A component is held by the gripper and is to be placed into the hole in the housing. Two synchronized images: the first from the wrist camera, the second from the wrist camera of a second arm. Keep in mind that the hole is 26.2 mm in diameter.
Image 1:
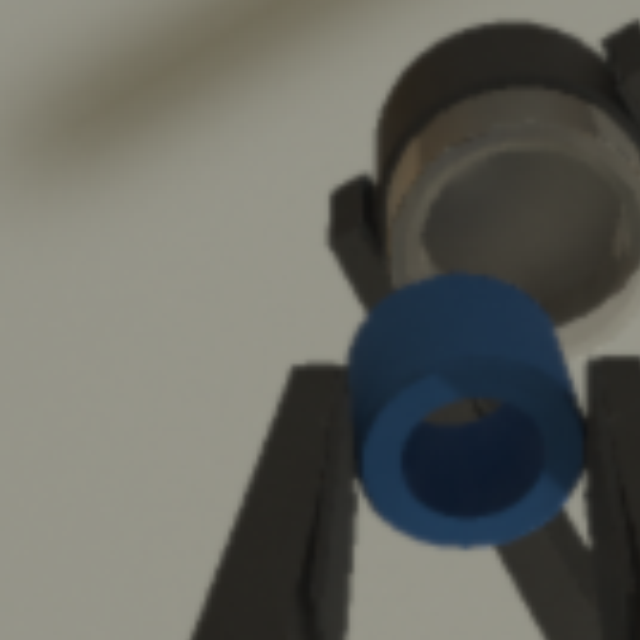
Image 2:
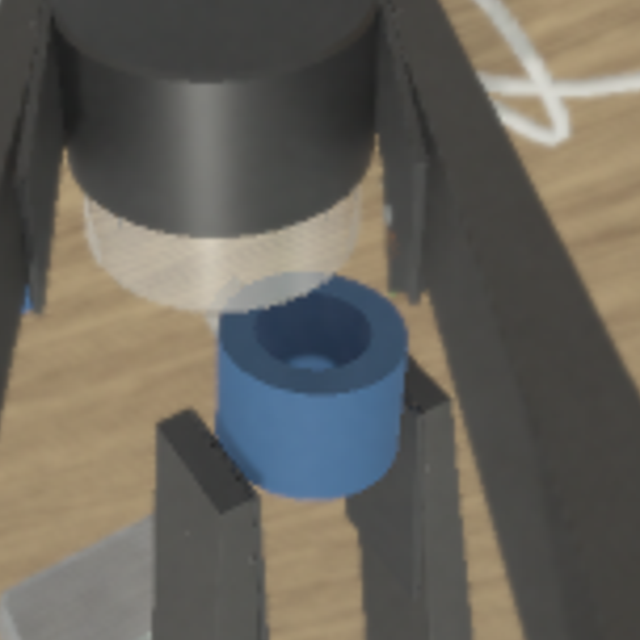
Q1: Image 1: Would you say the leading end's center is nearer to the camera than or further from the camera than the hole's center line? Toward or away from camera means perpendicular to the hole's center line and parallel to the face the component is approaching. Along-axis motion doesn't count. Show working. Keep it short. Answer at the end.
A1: Image 1: leading end at [453, 368], hole at [526, 252]
Image 2: leading end at [312, 329], hole at [222, 222]
Let g be the gap along the axis, d the offset away from image 1's camera, and s the offset to the right in image 1
s ≈ -10.5 mm
In image 1 it looks 11.7 mm out along the axis: 0.45 g + 0.89 d + 0.05 s = 11.7
In image 2 it looks 14.4 mm out along the axis: 0.78 g + 0.57 d + 0.24 s = 14.4
Solving: g = 18.5 mm, d = 4.4 mm
So: Further
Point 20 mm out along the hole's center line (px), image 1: [541, 330]
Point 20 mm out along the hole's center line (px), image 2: [226, 341]
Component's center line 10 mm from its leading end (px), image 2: [309, 387]
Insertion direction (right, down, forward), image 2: [-0.04, -0.86, -0.50]
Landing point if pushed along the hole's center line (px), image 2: [313, 220]
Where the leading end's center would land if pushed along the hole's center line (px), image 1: [447, 295]
